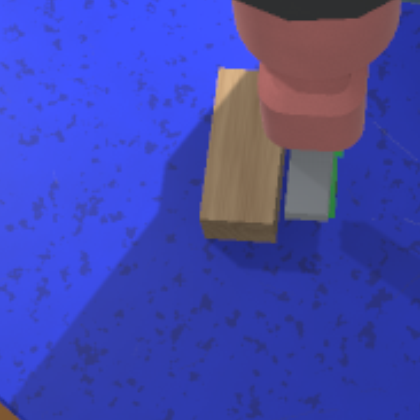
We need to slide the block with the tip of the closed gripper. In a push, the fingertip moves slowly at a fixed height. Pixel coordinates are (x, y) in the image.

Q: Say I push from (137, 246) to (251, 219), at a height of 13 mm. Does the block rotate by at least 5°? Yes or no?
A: Yes
